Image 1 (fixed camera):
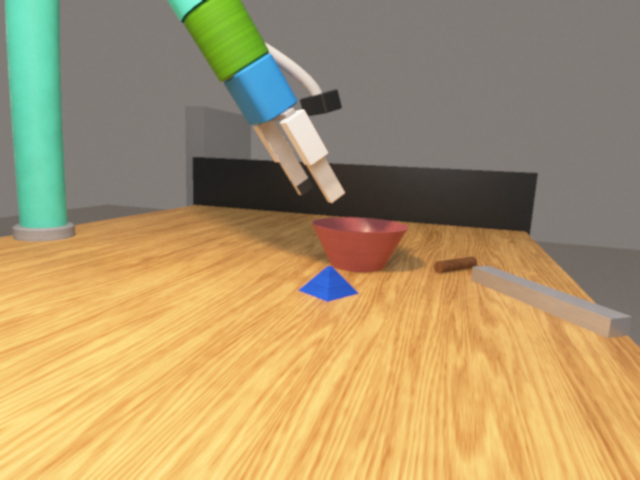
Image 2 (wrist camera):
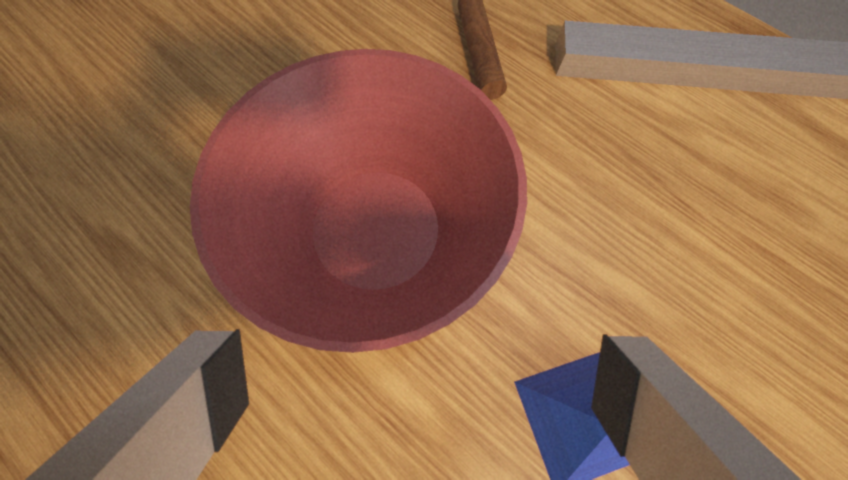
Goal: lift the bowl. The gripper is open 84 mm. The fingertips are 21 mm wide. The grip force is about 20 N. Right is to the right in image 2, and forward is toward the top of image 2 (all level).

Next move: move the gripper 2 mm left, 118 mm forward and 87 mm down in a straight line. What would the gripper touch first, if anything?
The bowl
